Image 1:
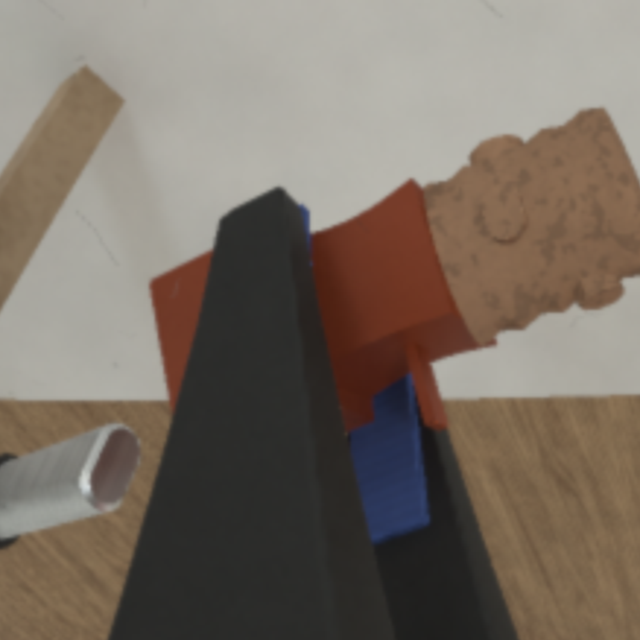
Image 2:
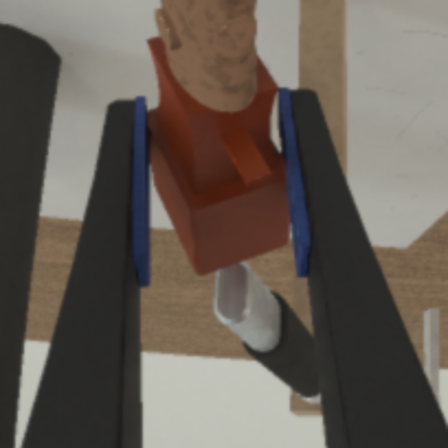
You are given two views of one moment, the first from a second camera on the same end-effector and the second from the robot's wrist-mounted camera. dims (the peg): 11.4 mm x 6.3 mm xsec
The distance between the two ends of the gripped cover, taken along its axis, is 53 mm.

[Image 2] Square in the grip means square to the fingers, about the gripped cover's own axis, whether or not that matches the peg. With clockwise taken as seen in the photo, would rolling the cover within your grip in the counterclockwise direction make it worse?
Yes
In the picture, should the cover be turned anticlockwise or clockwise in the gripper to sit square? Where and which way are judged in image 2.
clockwise
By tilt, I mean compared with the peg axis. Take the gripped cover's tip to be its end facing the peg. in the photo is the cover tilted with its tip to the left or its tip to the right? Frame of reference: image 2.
left
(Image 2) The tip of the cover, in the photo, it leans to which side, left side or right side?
left
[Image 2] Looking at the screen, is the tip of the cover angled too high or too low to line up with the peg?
Too low
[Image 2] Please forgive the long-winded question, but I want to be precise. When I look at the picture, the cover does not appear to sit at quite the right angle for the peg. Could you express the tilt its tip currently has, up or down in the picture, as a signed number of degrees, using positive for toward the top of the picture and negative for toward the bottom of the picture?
-17°
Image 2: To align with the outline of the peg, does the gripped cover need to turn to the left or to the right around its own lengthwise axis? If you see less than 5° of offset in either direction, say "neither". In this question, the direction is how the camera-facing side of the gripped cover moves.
Left
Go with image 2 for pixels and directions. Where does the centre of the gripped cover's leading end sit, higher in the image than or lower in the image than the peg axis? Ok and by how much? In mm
9.9 mm higher
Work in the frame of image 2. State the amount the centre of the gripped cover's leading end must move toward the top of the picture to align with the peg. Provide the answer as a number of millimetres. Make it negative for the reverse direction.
-9.9
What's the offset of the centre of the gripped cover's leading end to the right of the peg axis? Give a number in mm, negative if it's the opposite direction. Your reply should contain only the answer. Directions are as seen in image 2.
0.5
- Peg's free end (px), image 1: [115, 465]
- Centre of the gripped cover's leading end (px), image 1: [201, 377]
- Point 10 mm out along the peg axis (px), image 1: [165, 449]
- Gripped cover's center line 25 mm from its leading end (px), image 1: [393, 290]
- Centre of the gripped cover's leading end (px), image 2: [219, 212]
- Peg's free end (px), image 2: [232, 290]
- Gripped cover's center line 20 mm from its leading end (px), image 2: [214, 126]
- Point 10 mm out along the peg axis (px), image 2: [217, 274]
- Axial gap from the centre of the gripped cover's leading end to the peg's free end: 10.9 mm
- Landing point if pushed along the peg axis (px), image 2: [235, 233]
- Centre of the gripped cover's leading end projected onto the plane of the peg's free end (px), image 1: [146, 398]
